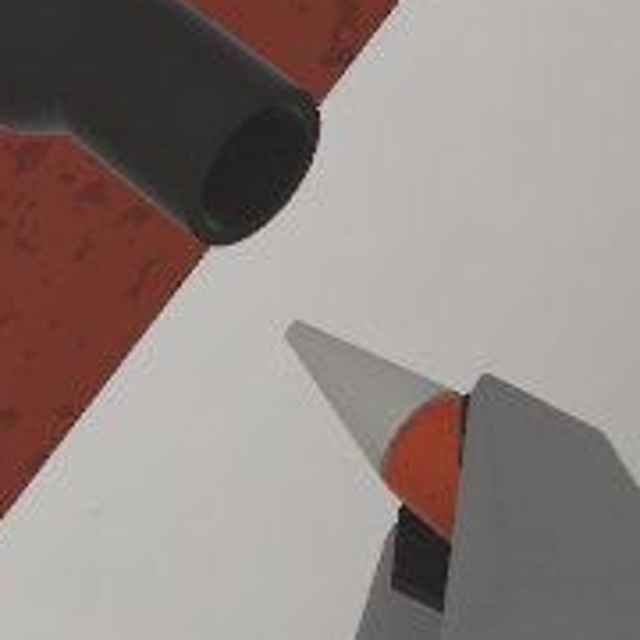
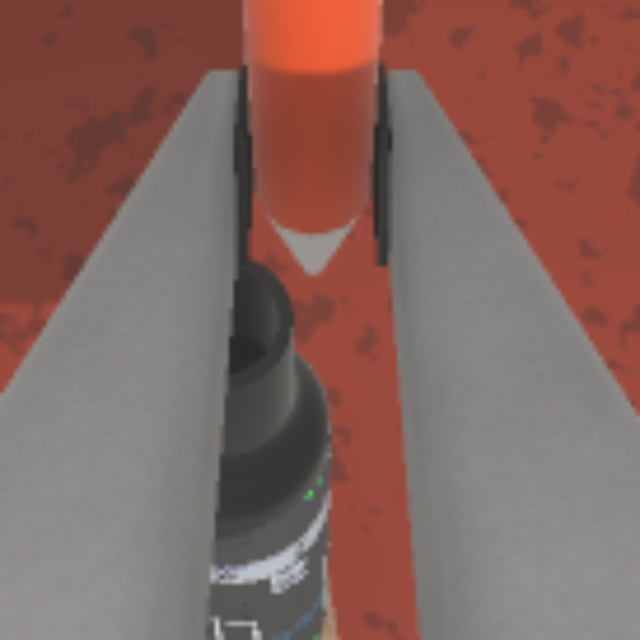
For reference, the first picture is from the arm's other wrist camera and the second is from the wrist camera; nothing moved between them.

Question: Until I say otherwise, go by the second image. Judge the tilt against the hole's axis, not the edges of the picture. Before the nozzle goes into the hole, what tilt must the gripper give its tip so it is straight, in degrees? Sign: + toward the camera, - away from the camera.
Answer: +3°
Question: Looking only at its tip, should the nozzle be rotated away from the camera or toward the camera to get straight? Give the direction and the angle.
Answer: Toward the camera, 3°
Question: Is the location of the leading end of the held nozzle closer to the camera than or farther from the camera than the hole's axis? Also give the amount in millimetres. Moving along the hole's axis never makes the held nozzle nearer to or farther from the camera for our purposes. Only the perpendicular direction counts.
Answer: 0 mm
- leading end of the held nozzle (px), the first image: [293, 329]
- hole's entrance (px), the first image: [255, 168]
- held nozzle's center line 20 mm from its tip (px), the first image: [448, 460]
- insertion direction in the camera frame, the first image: [-0.73, -0.61, 0.32]
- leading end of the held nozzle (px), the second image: [313, 265]
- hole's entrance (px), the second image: [215, 320]
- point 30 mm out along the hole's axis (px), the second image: [199, 173]
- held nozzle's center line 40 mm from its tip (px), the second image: [312, 51]
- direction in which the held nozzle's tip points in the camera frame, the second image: [0.02, 0.46, 0.89]
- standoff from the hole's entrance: 10 mm
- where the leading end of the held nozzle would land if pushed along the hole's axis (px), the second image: [313, 312]
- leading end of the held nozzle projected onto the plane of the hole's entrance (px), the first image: [214, 265]
